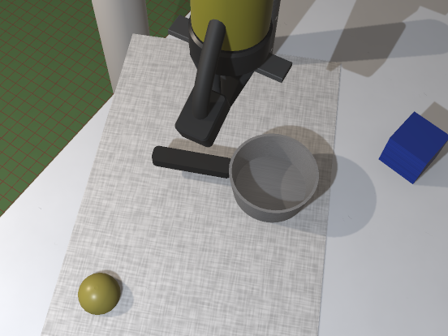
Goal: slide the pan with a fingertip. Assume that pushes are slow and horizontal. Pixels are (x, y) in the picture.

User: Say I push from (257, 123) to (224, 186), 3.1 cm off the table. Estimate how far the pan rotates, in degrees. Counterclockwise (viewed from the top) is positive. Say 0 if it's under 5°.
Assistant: 28
